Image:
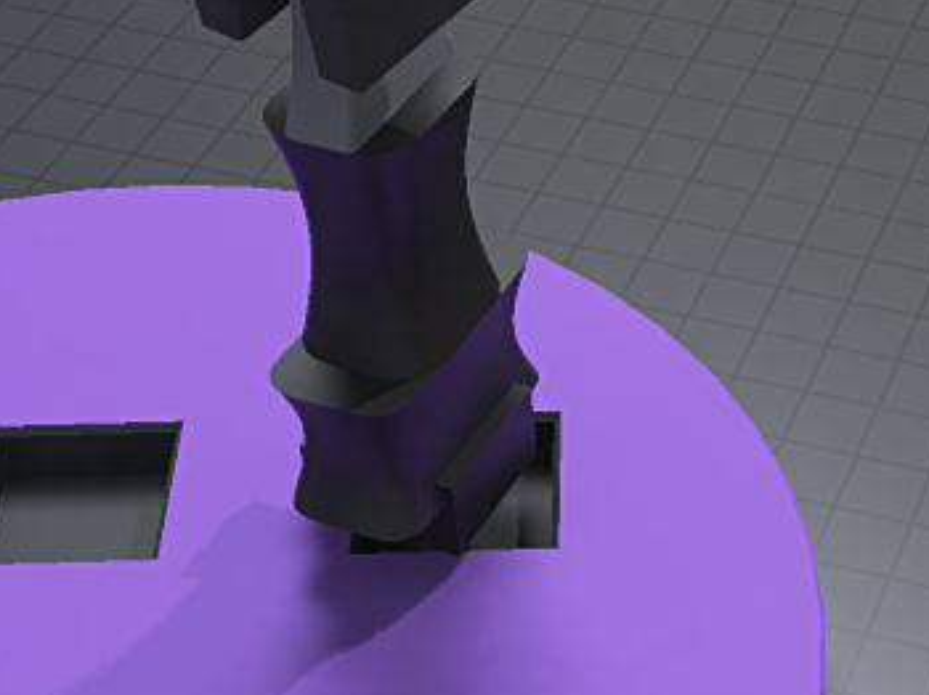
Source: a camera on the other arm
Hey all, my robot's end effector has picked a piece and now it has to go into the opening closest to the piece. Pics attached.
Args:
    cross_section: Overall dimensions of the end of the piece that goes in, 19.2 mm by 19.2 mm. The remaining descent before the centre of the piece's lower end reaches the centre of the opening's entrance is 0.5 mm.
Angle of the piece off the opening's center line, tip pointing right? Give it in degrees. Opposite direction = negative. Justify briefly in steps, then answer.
Tip at (426, 487)
50 mm back along its center line: (375, 112)
If it were straight, that would be at (374, 121)
The difference has a component of 2.6 px right
At about 10.08 px/mm, that's 2.6 / 10.08 = 0.3 mm
Its back end leans asin(0.3 / 50) = 0° that way
So: 0
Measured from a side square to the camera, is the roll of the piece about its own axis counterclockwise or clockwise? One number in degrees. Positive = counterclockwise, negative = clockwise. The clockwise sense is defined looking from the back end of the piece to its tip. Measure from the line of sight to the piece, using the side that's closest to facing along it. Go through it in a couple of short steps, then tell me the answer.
Across its tip, its midline runs from (357, 467) to (496, 507)
Square to the camera, that would run from (347, 497) to (504, 478)
So it's rolled about 33° clockwise
So: -33
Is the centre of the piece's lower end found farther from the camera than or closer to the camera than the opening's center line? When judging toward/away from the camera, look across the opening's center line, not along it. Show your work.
Tip at (426, 487), opening at (458, 480)
Gap along the axis ≈ 0.5 mm
Pushed straight in, it lands at (426, 491)
Its miss has a component of 6.6 px closer to the camera
Scale that way ≈ 5.82 px/mm
Offset = 6.6 / 5.82 = 1.1 mm
So: Closer
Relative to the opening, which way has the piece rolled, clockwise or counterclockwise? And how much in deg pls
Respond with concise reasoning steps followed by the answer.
Across its tip, its midline runs from (357, 467) to (496, 507)
Matched to the opening, that would run from (347, 489) to (505, 485)
So it's rolled about 25° clockwise
So: 25 degrees clockwise
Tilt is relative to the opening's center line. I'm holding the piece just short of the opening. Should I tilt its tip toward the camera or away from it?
Away from the camera.
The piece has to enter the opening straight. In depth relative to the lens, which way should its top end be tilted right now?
Toward the lens
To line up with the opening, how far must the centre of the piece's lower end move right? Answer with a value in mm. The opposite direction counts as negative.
3.8
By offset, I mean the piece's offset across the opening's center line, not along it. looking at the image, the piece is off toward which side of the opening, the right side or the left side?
the left side
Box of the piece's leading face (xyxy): [317, 421, 532, 557]
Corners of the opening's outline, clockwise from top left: (371, 420), (554, 416), (550, 543), (357, 548)
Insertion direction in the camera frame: [-0.01, 0.68, 0.73]
